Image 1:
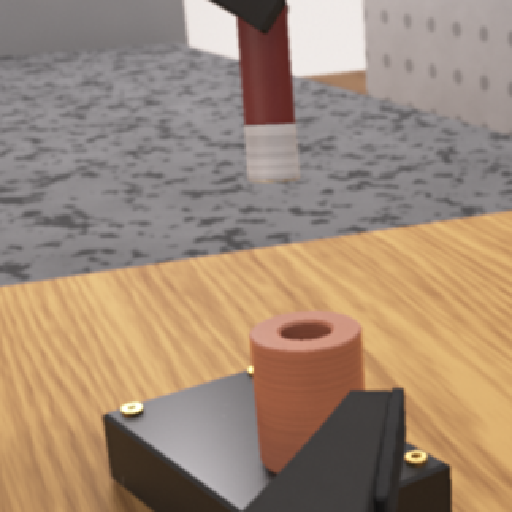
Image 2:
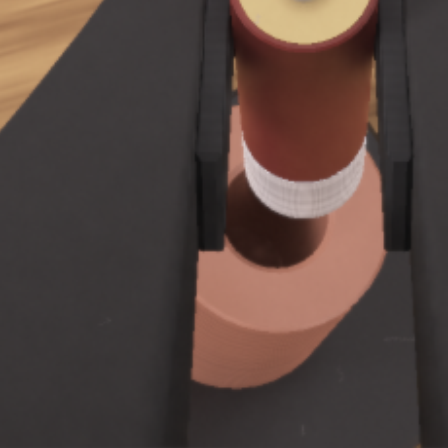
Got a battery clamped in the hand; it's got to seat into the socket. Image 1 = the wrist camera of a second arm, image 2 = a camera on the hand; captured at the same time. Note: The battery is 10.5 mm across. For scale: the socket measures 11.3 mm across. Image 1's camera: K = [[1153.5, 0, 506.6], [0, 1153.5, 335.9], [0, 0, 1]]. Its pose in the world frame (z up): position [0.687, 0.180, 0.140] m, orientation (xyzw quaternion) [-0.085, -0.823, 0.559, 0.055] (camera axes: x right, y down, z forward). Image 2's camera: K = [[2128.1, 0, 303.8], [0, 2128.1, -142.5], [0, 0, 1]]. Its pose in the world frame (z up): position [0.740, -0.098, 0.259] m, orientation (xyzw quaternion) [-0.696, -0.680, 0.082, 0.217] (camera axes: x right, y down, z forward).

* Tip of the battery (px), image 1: (274, 180)
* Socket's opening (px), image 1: (305, 329)
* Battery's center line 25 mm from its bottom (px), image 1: (265, 57)
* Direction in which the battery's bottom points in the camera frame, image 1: [0.03, 0.98, 0.20]
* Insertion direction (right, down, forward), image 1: [0.00, 0.93, 0.37]
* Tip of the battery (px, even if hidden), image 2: (304, 161)
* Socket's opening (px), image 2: (275, 212)
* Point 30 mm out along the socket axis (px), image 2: (331, 124)
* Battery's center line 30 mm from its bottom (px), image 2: (304, 47)
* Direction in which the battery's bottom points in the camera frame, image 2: [0.00, 0.42, 0.91]
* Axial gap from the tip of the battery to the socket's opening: 33 mm
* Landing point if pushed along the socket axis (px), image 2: (246, 253)
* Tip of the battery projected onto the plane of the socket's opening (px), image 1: (285, 325)
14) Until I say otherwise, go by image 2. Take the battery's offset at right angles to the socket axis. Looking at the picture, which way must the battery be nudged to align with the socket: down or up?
Up
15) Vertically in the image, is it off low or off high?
Low
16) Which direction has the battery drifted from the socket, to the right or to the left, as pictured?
It has drifted to the left.
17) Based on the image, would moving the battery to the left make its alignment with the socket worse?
Yes
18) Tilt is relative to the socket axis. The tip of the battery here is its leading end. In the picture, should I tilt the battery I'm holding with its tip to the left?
Yes
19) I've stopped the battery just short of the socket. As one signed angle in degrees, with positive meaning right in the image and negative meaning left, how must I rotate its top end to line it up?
10°
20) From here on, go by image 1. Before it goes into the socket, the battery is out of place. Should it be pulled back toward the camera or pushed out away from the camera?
Pulled back
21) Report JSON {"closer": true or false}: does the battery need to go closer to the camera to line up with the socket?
{"closer": true}
